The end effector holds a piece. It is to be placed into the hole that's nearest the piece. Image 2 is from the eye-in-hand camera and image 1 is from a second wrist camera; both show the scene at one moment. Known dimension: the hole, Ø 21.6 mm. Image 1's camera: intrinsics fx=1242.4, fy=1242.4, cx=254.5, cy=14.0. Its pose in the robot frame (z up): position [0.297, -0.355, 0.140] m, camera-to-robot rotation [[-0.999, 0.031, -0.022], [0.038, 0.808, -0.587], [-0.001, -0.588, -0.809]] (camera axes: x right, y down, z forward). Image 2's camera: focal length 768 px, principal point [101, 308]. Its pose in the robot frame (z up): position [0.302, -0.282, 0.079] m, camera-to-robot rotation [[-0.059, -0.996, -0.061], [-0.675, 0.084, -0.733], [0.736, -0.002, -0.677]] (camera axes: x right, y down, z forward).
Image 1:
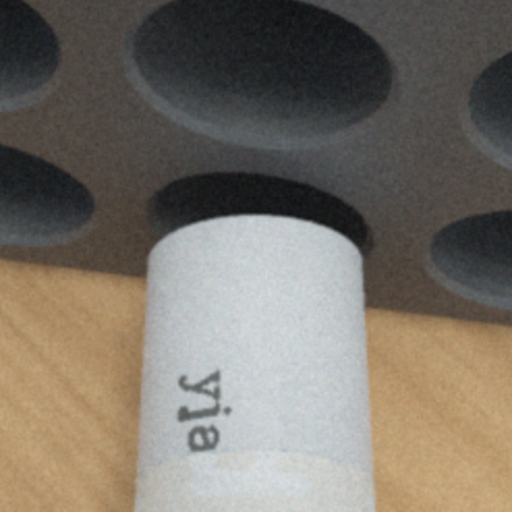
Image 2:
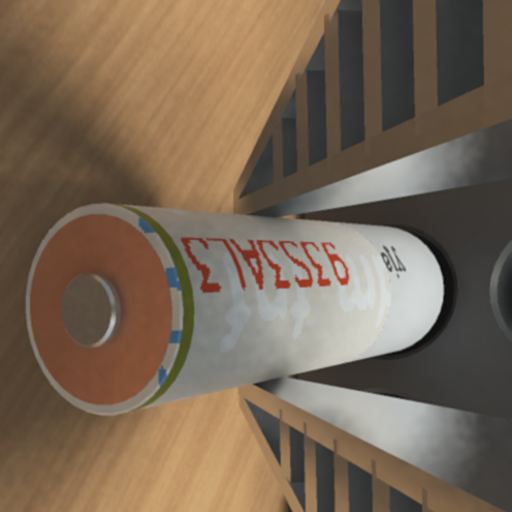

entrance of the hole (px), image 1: [259, 229]
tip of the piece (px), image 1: [254, 262]
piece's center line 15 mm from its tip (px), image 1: [254, 413]
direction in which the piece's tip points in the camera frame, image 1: [0.00, -0.80, 0.59]
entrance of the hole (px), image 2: [386, 291]
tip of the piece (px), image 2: [378, 289]
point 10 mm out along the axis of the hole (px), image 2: [361, 284]
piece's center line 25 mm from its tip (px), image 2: [308, 294]
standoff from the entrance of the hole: 4 mm
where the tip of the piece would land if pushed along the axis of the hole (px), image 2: [387, 292]
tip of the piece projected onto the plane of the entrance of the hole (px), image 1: [260, 228]
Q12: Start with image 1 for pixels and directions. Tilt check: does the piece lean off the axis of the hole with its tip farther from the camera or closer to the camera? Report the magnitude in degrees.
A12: 1 degree farther
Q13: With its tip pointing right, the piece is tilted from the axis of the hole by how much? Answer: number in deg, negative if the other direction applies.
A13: -8
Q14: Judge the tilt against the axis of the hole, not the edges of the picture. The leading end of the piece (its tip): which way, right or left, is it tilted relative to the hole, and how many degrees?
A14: Left, 8°
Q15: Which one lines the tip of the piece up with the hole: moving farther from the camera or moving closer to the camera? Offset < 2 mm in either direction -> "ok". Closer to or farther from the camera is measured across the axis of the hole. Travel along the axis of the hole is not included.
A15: ok
